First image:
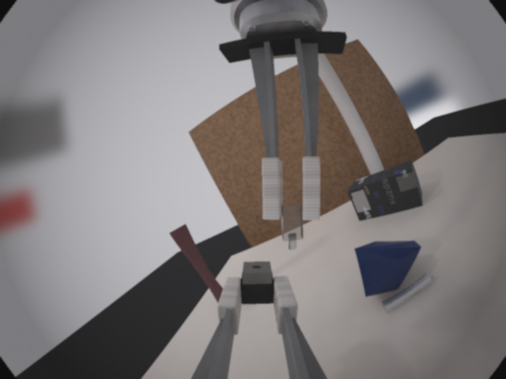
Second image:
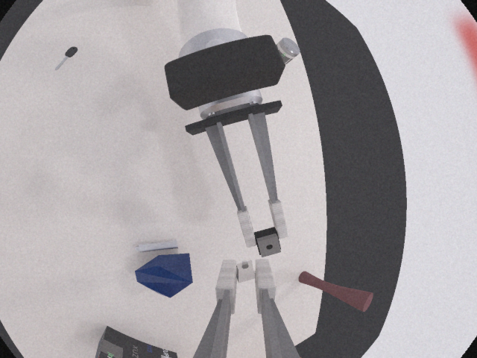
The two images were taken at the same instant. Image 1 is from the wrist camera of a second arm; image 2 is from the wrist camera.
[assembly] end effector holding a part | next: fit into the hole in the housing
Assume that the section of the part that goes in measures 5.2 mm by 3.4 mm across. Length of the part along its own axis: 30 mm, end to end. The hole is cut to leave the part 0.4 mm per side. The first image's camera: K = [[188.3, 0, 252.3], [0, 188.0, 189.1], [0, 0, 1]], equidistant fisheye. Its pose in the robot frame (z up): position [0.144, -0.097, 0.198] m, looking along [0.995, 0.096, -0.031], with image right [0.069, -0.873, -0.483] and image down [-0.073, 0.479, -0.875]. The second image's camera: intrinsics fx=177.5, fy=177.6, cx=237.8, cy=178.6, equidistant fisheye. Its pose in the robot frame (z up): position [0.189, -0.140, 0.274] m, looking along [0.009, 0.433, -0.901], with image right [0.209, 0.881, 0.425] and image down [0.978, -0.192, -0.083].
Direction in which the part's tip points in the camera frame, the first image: [0.08, 0.98, 0.18]
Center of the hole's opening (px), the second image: (269, 247)
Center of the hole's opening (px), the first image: (257, 266)
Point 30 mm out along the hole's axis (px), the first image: (256, 222)
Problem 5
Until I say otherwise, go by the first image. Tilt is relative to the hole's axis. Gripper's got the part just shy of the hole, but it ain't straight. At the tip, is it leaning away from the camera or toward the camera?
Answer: Away
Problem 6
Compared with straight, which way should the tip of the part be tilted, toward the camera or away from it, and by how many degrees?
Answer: Toward the camera, 6°
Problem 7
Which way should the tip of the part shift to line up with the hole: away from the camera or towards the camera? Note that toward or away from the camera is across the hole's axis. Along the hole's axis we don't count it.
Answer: Towards
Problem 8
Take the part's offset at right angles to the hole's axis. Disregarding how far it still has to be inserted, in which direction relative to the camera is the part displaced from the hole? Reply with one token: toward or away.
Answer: away
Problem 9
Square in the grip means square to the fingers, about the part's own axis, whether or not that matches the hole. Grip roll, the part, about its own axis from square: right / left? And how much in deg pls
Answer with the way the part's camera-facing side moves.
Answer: Hard to tell from this view: somewhere between 22 degrees left and 22 degrees right. A closer look or another angle would help.
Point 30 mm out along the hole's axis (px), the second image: (275, 262)
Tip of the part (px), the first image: (292, 248)
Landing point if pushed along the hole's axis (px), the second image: (244, 256)
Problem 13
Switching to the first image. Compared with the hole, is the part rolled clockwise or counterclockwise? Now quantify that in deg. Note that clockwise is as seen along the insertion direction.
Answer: Unclear from this view: probably between 16 degrees clockwise and 28 degrees counterclockwise. I'd look again from closer, or from another side.
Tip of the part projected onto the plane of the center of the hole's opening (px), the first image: (291, 263)
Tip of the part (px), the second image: (244, 262)
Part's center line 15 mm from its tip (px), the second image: (245, 268)
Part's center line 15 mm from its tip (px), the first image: (292, 227)
